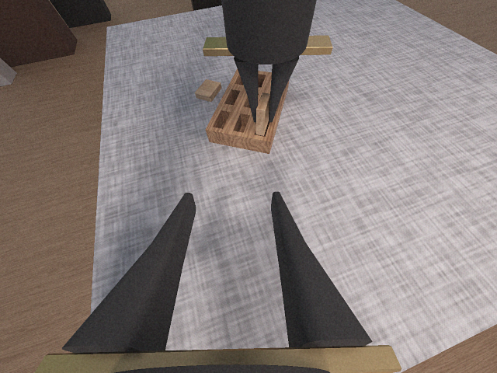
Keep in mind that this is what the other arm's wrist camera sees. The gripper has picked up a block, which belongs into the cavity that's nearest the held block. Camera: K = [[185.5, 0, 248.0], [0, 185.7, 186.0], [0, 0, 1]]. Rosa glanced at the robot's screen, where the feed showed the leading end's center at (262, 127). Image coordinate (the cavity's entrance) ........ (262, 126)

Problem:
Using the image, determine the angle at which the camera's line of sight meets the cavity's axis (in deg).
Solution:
46.1 degrees
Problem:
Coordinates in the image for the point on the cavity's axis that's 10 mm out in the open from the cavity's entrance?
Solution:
(263, 120)
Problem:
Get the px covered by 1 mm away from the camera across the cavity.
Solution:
0.6
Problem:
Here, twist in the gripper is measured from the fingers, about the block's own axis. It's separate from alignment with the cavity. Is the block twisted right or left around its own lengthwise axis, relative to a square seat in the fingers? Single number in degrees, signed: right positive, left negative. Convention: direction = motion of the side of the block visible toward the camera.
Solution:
-13.0
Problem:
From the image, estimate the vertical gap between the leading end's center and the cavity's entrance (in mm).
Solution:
0 mm
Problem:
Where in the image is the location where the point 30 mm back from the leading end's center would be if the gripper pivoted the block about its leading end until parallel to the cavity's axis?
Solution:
(263, 108)
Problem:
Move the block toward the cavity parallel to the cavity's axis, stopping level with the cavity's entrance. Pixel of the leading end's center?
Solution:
(262, 127)
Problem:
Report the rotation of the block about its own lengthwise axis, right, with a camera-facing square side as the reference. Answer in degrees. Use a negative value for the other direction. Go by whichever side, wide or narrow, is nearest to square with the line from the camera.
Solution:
-11.9
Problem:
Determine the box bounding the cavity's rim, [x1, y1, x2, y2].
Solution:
[254, 116, 270, 136]
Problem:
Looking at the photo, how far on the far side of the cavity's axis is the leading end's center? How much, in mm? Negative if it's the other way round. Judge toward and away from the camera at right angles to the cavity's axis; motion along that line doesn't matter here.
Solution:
-2
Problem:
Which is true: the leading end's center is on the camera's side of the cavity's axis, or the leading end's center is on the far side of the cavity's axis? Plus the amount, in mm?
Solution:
camera's side, 2 mm
